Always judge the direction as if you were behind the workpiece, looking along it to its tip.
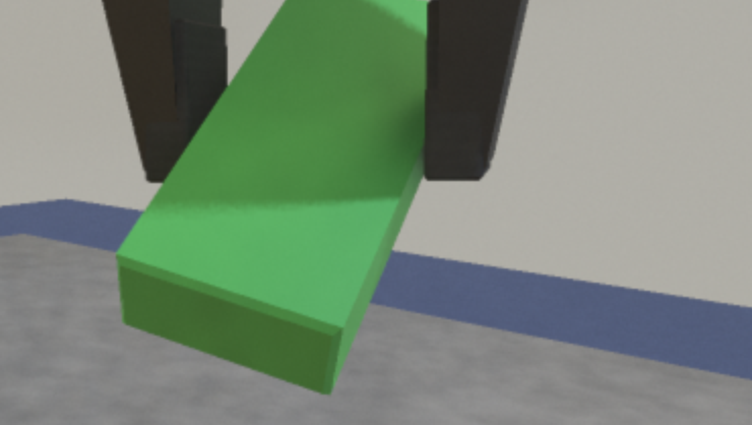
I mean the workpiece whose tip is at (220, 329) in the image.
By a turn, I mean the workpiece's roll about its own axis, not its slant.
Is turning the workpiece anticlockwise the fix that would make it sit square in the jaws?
no
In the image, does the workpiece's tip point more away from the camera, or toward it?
toward
